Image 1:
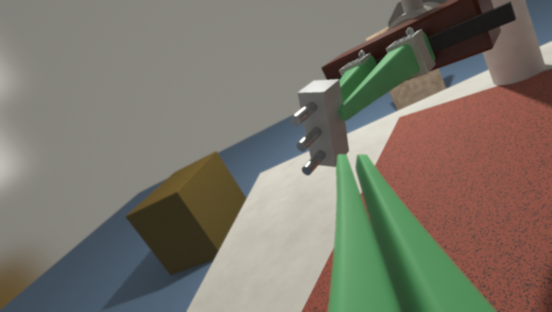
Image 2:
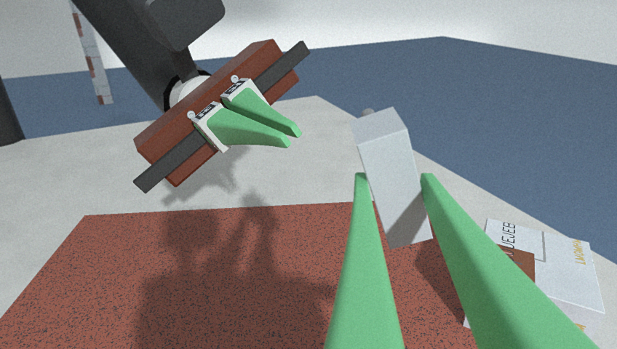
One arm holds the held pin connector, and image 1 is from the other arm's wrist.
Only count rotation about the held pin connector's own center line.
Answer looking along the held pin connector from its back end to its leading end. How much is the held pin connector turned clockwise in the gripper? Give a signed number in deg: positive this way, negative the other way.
-19
